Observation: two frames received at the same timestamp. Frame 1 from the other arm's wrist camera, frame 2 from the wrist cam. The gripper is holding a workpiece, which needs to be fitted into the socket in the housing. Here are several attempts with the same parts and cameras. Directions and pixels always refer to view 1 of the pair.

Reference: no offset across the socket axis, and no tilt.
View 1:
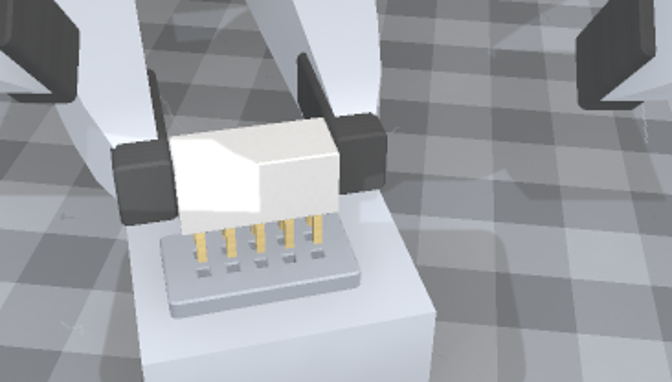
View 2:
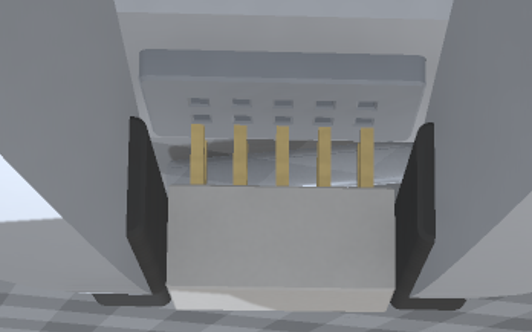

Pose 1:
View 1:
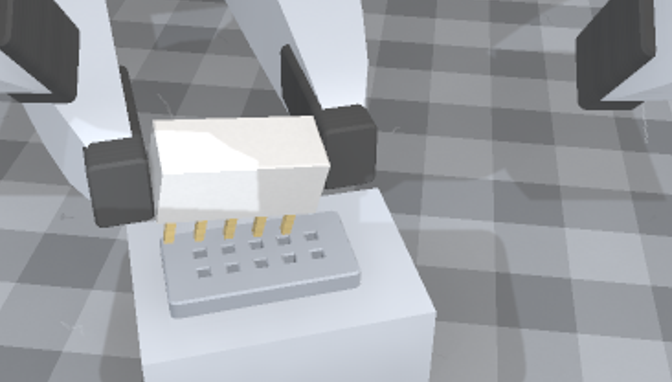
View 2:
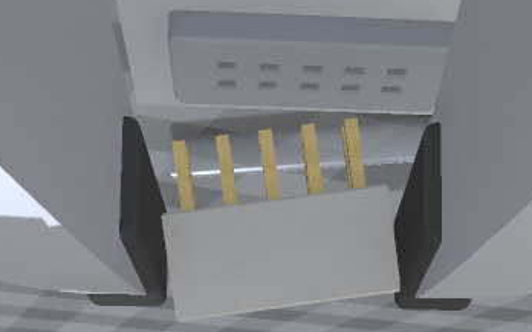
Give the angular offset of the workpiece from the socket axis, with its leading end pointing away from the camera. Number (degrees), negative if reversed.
12
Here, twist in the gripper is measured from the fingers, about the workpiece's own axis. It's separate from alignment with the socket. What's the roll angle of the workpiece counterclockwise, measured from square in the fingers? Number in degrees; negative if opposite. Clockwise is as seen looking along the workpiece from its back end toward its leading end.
-1
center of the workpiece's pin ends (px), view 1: [225, 223]
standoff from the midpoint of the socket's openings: 7.4 mm

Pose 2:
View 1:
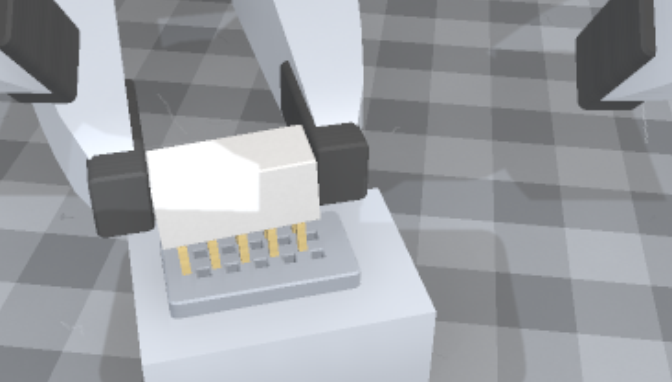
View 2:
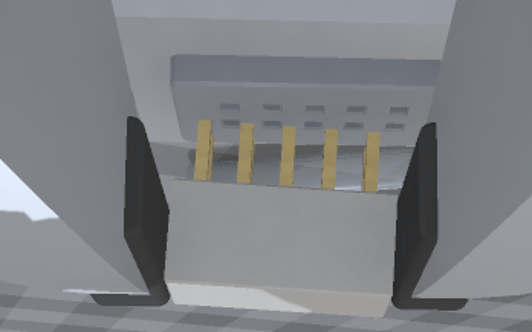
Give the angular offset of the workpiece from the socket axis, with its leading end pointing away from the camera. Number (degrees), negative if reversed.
0
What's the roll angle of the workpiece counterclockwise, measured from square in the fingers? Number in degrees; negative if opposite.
0
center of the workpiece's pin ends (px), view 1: [242, 250]
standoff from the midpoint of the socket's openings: 2.1 mm

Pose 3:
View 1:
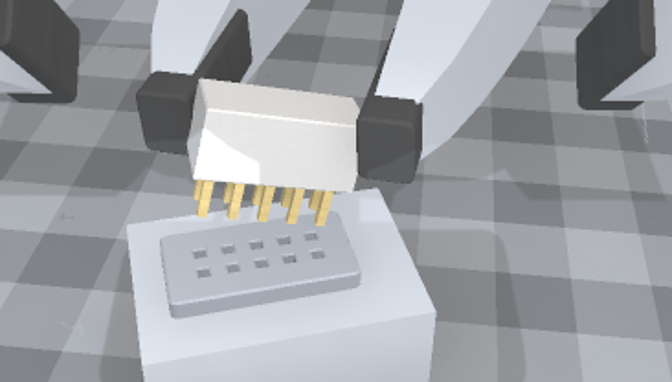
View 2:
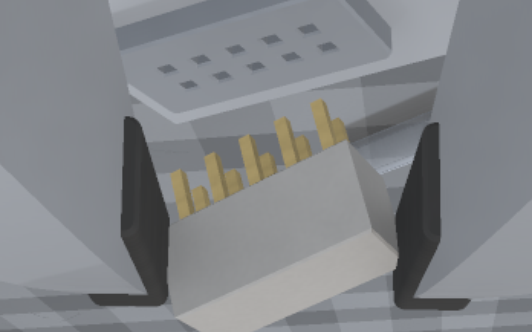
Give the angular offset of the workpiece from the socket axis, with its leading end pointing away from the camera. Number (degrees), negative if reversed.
-7
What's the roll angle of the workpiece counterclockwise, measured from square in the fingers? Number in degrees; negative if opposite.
28
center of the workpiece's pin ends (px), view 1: [259, 211]
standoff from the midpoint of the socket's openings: 11.2 mm
